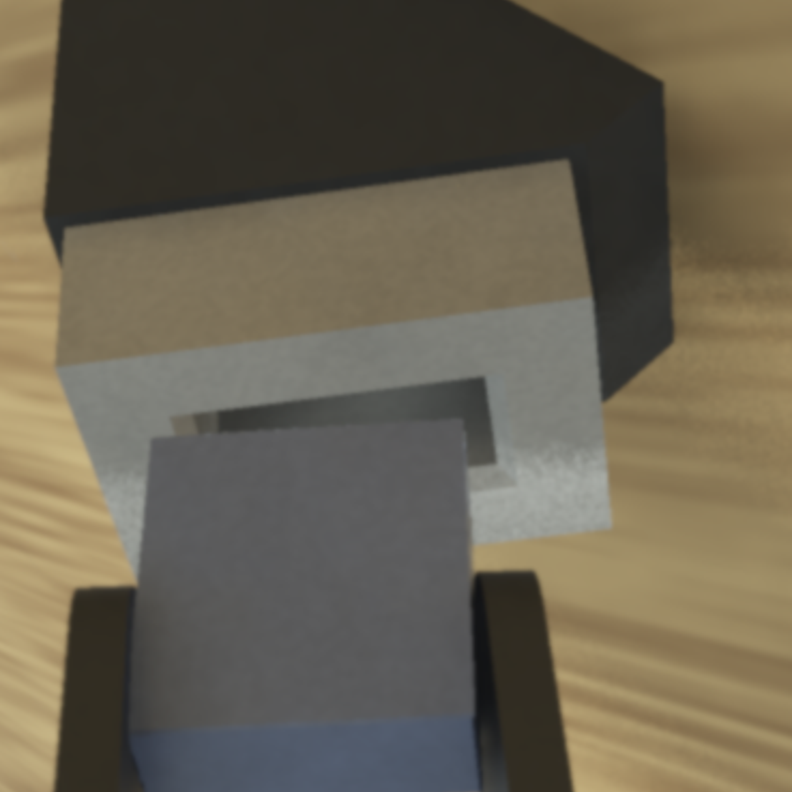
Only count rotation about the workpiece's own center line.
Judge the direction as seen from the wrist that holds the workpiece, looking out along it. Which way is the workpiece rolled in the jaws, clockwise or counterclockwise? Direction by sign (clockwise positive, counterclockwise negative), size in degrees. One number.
-6
